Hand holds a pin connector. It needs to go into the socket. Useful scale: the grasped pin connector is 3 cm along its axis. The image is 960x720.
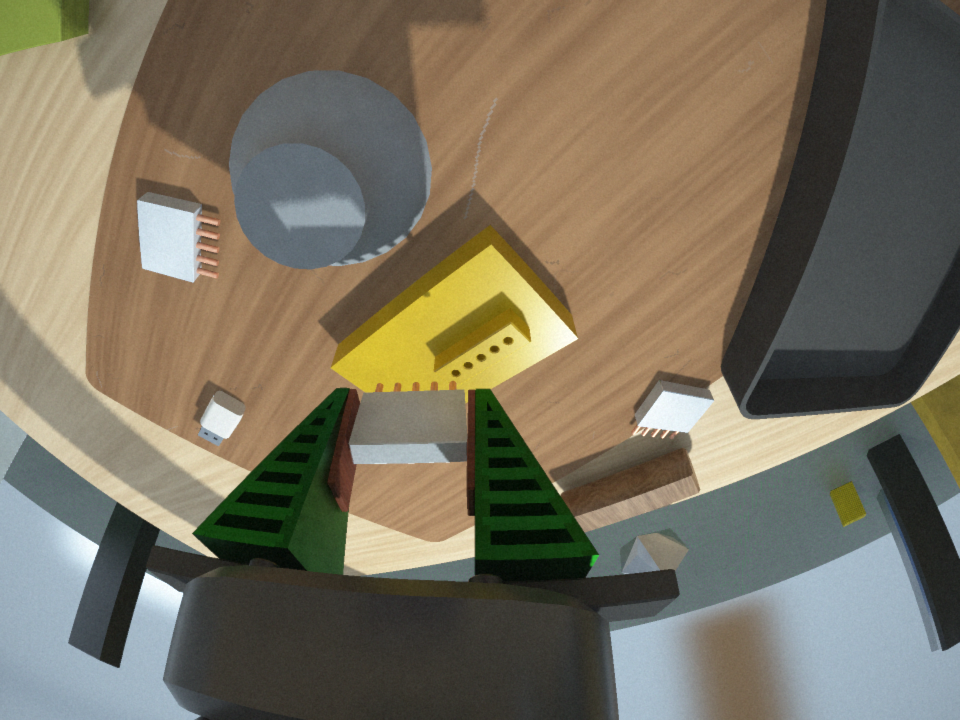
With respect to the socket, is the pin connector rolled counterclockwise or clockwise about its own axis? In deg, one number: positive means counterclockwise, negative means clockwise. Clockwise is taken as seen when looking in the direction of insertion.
-40.4
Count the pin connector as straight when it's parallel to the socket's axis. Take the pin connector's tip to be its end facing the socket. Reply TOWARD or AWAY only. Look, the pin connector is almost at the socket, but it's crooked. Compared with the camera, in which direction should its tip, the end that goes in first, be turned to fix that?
TOWARD
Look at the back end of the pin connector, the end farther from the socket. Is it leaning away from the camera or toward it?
Toward it
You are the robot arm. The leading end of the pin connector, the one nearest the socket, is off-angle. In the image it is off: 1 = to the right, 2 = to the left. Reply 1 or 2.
2
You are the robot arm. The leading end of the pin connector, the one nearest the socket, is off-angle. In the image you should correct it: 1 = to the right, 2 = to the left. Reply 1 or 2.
1
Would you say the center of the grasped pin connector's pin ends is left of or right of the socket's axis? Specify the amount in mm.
left, 18.0 mm
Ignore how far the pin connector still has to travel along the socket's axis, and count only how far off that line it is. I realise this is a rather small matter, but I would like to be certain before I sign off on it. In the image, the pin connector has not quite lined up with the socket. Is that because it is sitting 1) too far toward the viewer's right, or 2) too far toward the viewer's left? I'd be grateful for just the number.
2
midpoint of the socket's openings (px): (481, 357)
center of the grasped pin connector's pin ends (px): (416, 385)
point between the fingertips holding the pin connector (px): (414, 405)
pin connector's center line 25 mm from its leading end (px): (409, 440)
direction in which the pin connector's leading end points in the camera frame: [-0.06, -0.47, 0.88]
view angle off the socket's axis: 43.1 degrees
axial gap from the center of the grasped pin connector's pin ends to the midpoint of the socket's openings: 12.1 mm
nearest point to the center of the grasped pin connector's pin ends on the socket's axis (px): (481, 387)
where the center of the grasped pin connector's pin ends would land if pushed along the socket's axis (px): (420, 355)
